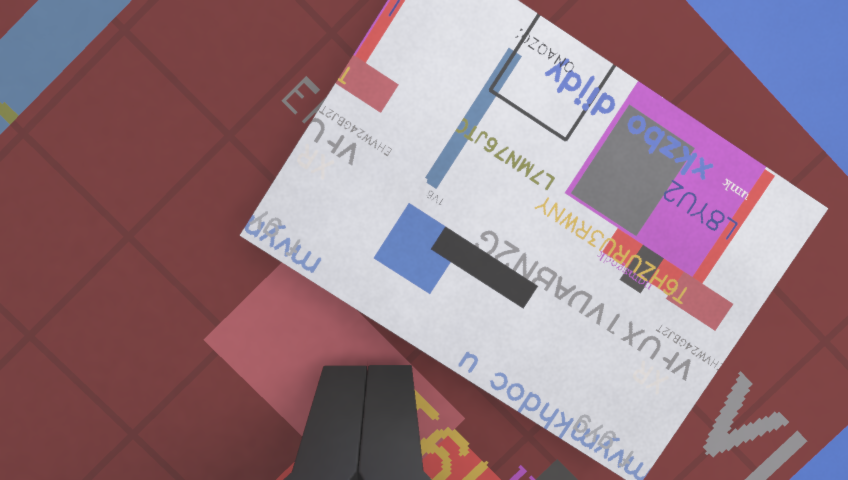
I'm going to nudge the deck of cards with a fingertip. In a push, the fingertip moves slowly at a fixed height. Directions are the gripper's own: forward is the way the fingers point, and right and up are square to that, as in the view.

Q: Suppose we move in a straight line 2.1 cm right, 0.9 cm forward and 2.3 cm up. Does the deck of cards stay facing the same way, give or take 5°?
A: Yes
